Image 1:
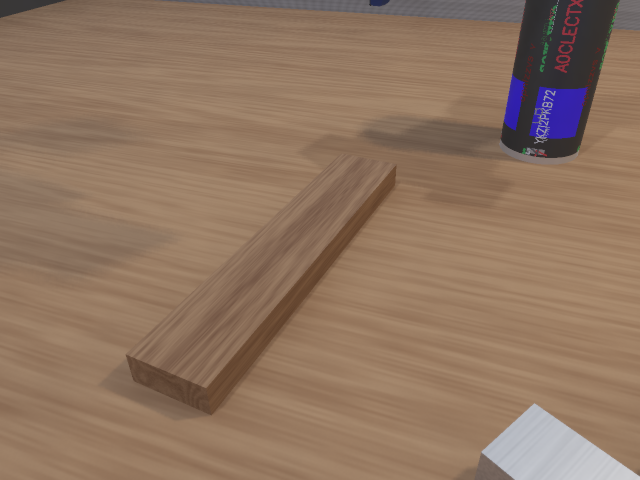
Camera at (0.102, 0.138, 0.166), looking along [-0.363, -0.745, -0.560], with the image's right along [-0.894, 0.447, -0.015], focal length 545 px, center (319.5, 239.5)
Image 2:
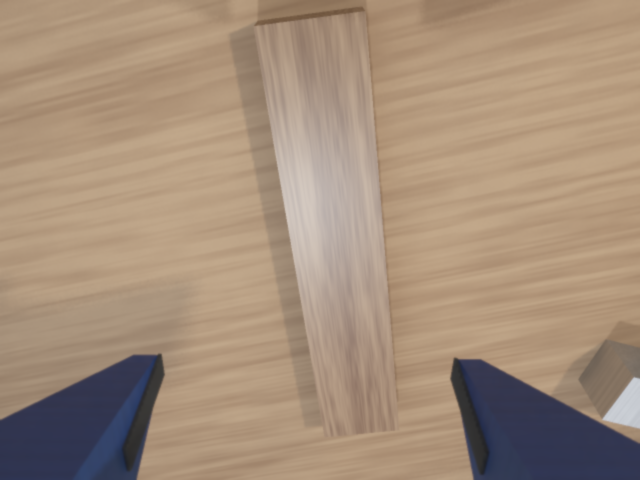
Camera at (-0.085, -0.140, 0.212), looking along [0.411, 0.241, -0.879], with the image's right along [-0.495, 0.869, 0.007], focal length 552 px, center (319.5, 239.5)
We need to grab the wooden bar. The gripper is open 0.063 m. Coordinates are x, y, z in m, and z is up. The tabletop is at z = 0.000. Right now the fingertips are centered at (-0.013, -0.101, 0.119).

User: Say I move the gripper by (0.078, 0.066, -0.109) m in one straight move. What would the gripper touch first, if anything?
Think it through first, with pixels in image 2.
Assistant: Path of the gripper's tip: (308, 365) to (351, 373)
Height above the table: 0.119 m to 0.010 m
Nothing is in the way.
Answer: Nothing

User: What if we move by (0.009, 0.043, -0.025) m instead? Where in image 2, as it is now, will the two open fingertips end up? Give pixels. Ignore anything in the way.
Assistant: (316, 382) and (537, 385)

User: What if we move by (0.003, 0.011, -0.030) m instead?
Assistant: (225, 312) and (455, 316)

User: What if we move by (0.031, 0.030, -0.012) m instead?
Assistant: (232, 453) and (462, 456)
